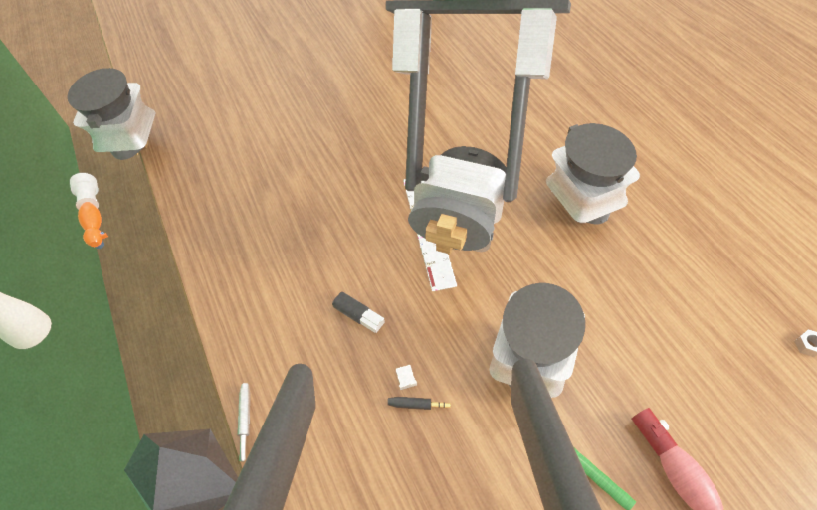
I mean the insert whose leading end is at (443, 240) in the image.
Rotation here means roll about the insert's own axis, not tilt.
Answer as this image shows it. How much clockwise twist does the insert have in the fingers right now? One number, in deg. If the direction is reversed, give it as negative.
9
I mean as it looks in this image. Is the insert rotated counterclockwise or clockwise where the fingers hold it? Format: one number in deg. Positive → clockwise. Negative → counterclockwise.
9
